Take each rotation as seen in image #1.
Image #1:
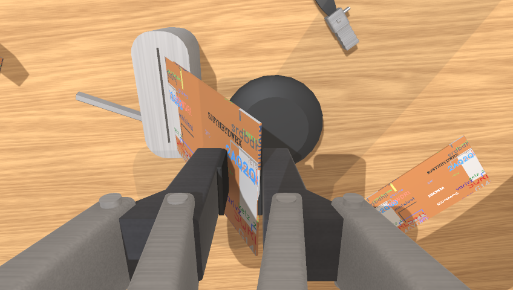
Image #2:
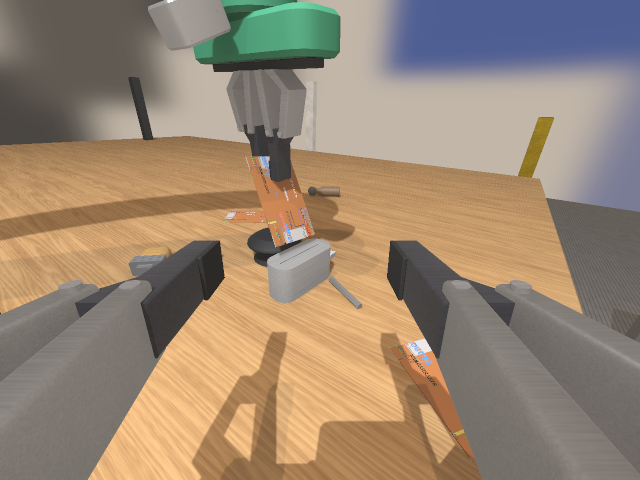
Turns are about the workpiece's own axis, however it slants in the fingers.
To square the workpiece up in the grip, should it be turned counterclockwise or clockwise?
Counterclockwise
